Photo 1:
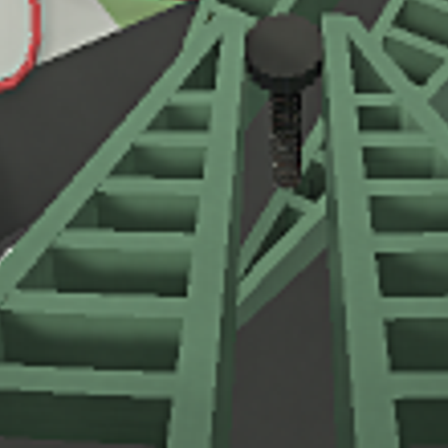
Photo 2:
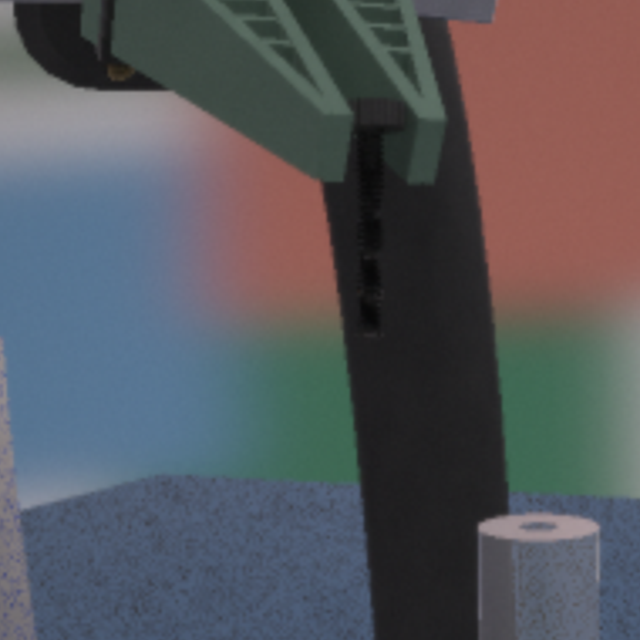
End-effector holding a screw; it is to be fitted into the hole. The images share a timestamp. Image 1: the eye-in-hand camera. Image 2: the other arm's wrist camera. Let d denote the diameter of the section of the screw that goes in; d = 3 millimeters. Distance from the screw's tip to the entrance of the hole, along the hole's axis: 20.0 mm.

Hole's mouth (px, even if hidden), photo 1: [153, 207]
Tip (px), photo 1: [287, 178]
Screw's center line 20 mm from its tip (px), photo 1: [284, 72]
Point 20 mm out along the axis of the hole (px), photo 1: [138, 118]
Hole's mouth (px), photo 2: [538, 526]
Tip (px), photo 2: [369, 338]
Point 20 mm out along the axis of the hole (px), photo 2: [538, 336]
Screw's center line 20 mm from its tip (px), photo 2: [370, 145]
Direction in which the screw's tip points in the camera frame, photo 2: [-0.01, 0.99, 0.15]
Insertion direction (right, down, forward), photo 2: [0.00, 0.99, 0.17]
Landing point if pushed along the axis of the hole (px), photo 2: [374, 528]
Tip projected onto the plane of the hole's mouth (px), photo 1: [286, 264]
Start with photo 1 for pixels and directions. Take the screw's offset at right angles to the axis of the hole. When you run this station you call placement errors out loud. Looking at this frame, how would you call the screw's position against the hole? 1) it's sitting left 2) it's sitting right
2
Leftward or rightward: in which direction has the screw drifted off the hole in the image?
Rightward
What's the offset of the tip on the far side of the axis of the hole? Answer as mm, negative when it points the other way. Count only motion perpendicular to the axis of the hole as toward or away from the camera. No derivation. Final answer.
-8.9
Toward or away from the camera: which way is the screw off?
Toward the camera
